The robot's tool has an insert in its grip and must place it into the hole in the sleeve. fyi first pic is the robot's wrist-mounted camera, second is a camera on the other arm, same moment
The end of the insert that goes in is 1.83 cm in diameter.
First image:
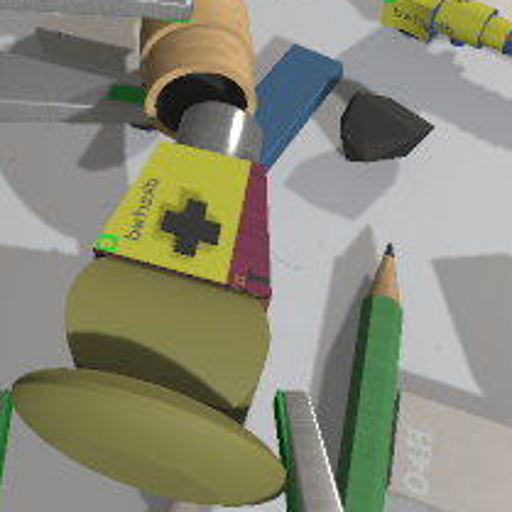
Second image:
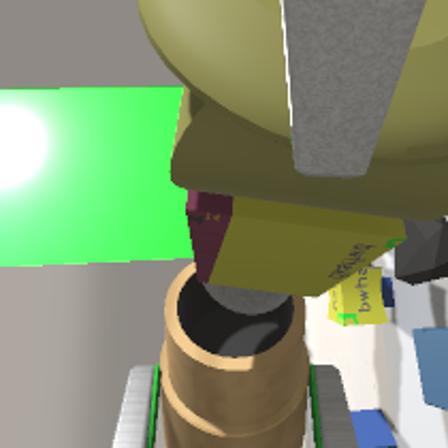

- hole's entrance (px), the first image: [200, 106]
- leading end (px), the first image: [222, 126]
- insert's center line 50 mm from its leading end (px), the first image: [163, 362]
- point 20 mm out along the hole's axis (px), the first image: [206, 177]
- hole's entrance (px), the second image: [235, 303]
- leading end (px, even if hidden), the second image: [246, 265]
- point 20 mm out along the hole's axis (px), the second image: [236, 215]
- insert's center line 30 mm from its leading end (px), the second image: [280, 165]
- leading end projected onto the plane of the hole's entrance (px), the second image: [246, 283]
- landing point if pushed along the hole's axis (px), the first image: [220, 112]

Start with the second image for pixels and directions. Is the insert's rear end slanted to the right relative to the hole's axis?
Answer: yes

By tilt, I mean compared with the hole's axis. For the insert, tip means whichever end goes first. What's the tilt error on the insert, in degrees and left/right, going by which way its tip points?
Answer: 9° left

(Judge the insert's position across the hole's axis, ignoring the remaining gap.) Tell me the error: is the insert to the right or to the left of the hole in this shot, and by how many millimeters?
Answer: To the right, 2 millimeters

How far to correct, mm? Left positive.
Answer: 2 mm

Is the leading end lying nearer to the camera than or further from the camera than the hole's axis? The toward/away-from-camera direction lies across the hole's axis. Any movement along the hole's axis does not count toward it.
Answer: further

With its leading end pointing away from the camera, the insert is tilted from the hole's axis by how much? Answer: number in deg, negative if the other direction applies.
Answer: 16

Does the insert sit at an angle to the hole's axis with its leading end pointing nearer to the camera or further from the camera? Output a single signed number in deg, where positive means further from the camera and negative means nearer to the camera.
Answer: 16
